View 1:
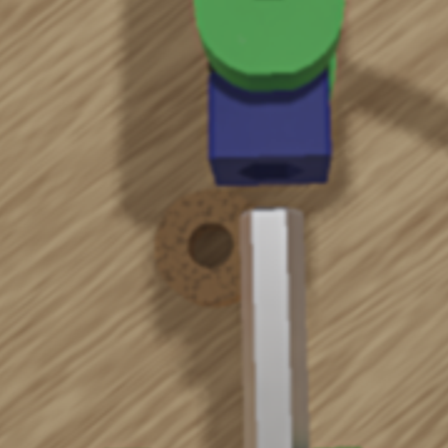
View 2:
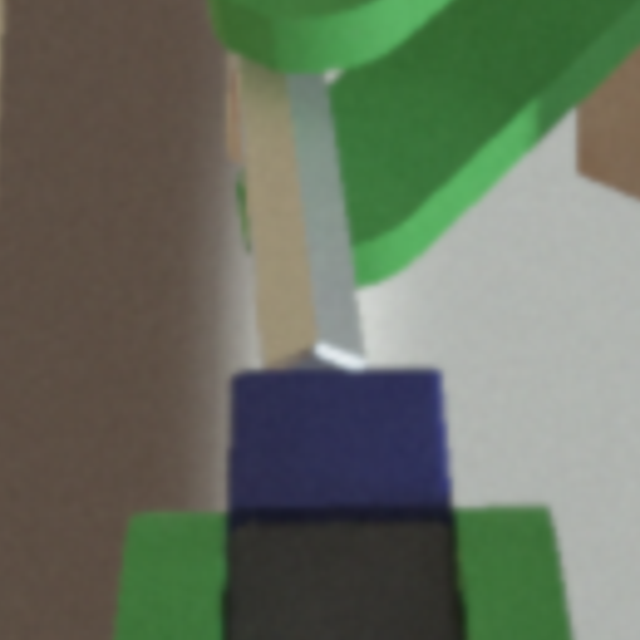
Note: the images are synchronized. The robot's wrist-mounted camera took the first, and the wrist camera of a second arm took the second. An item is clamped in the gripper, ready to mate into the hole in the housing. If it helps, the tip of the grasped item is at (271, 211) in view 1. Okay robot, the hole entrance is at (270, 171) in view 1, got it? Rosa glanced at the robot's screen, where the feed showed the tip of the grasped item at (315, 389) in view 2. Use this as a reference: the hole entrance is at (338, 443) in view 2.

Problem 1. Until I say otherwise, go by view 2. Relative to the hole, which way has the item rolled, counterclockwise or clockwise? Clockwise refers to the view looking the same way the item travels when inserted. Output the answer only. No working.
Counterclockwise
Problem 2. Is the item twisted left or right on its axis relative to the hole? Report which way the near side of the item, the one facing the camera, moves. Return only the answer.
Right
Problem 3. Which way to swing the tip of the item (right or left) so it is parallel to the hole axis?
Left
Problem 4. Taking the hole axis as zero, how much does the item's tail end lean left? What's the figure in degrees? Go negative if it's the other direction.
4
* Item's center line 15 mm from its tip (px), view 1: (274, 352)
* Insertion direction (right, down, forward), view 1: [-0.01, -0.98, 0.22]
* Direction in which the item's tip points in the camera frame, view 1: [-0.02, -0.99, 0.14]
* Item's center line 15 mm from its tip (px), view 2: (295, 213)
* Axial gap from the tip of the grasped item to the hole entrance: 4.1 mm
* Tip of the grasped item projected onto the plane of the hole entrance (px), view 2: (316, 444)
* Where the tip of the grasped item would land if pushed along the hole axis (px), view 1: (270, 174)
